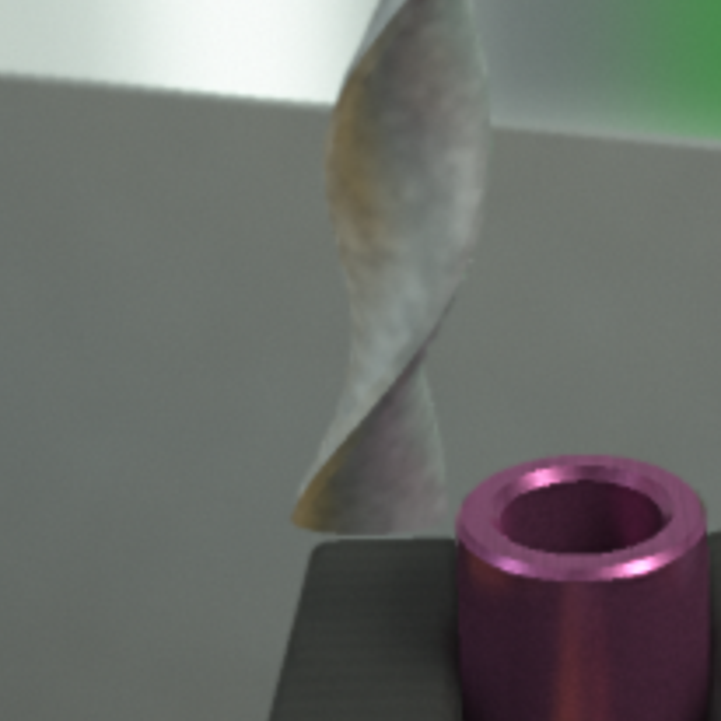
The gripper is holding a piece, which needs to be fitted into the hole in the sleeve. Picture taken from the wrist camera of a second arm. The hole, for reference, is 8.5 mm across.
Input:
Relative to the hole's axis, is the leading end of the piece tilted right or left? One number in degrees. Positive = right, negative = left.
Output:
-8
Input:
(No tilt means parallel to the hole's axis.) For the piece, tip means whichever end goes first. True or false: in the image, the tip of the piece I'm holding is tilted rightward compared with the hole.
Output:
False
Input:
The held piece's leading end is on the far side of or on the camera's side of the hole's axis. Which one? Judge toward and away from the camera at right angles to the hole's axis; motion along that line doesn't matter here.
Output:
camera's side
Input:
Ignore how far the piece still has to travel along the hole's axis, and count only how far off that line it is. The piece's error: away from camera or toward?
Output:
Toward the camera.
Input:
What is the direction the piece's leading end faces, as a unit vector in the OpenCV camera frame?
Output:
[-0.12, 0.97, 0.23]
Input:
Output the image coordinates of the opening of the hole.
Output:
(581, 507)
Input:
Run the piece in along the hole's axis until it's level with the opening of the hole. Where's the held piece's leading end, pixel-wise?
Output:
(371, 529)
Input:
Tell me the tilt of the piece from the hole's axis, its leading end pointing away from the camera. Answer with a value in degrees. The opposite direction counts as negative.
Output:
1
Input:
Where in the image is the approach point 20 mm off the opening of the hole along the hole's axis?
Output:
(572, 134)
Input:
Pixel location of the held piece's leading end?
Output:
(370, 516)
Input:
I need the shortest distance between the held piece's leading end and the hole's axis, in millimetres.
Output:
10.8 mm
